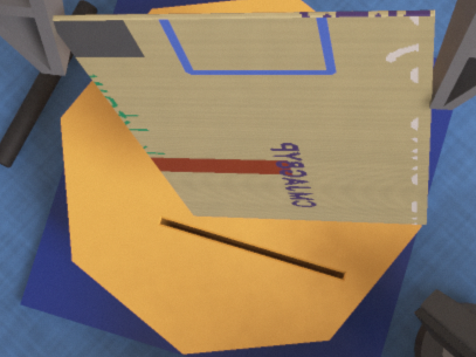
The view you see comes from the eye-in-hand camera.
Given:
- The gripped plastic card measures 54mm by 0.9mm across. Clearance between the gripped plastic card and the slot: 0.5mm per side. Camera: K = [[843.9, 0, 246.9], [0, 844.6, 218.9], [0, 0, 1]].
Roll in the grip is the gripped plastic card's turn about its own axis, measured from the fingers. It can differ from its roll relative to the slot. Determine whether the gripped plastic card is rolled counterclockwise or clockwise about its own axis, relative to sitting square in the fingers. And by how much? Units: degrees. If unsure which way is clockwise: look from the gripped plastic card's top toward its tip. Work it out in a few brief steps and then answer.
Across its tip, its midline runs from (199,214) to (420,223)
Square in the fingers, that would run from (199,217) to (420,220)
So it's rolled about 1° clockwise
So: 1° clockwise
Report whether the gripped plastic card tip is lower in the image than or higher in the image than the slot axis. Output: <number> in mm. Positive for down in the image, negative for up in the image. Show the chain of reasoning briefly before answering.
Tip at (307,218), slot at (251,248)
Gap along the axis ≈ 46.9 mm
Pushed straight in, it lands at (300,230)
Its miss has a component of 18.2 px up in the image
Scale that way ≈ 3.49 px/mm
Offset = 18.2 / 3.49 = 5.2 mm
So: -5.2
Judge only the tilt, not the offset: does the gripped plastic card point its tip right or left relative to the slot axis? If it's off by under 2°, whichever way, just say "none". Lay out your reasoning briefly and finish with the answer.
Tip at (307,218)
50 mm back along its center line: (273,126)
If it were straight, that would be at (319,198)
The difference has a component of 45.1 px left
At about 5.76 px/mm, that's 45.1 / 5.76 = 7.8 mm
Its top leans asin(7.8 / 50) = 9° that way, so its tip points right
So: Right
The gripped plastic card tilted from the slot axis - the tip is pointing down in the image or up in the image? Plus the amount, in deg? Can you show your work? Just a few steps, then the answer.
Tip at (307,218)
50 mm back along its center line: (273,126)
If it were straight, that would be at (319,198)
The difference has a component of 73.6 px up in the image
At about 5.72 px/mm, that's 73.6 / 5.72 = 12.9 mm
Its top leans asin(12.9 / 50) = 15° that way, so its tip points down in the image
So: 15° down
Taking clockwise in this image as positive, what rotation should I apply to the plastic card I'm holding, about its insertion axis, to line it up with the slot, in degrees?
+13°
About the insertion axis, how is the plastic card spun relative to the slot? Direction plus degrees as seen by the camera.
CCW 13°
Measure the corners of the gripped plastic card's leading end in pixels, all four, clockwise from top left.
(200,213), (420,221), (420,224), (199,216)
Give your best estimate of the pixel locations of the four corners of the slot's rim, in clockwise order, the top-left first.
(163,218), (343,272), (341,279), (161,224)
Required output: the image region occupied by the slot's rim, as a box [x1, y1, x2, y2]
[161, 218, 343, 279]
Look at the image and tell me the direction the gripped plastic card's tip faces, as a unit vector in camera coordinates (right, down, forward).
[0.18, 0.32, 0.93]
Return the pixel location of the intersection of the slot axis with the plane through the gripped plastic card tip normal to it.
(246,241)
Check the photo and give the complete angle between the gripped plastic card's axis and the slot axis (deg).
18
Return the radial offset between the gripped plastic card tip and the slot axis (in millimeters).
14.8
